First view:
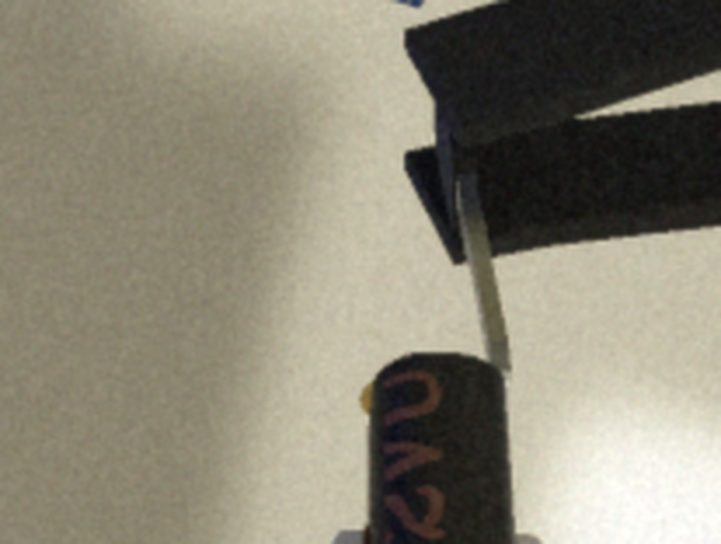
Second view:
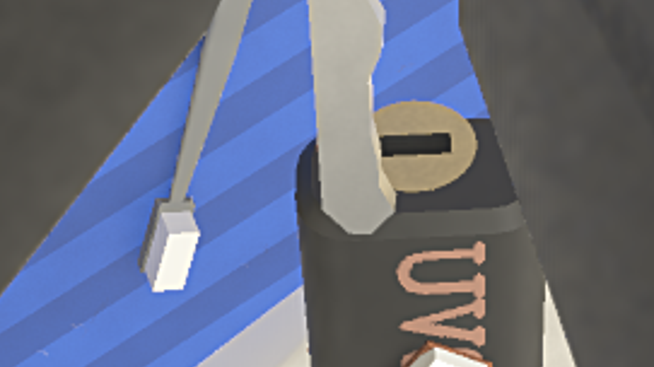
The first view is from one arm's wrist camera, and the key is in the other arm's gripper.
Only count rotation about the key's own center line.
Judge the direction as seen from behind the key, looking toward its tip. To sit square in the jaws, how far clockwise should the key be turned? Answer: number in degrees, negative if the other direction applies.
-3
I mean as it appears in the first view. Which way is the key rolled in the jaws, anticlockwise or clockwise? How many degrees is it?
3 deg anticlockwise
